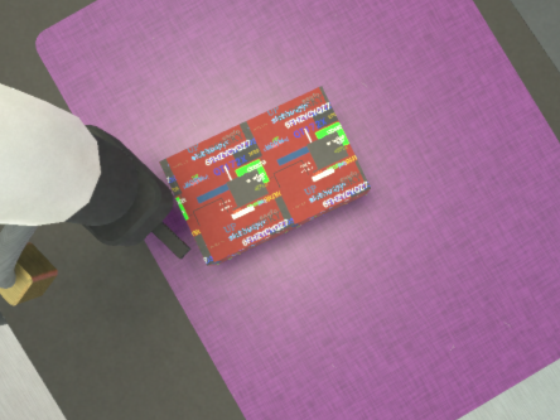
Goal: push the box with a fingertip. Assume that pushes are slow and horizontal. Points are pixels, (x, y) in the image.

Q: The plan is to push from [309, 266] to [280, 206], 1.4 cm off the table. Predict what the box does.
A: It slides along with almost no turn.
